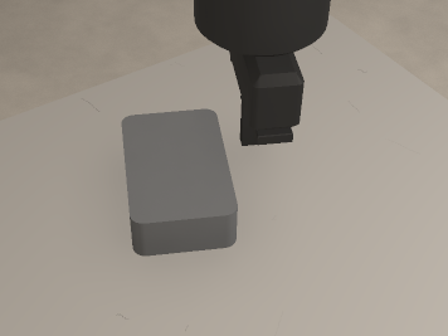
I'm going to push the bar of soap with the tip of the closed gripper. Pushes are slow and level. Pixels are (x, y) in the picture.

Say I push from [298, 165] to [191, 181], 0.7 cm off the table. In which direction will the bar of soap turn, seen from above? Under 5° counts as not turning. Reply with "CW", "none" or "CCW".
none

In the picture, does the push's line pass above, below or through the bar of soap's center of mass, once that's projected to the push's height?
Through it
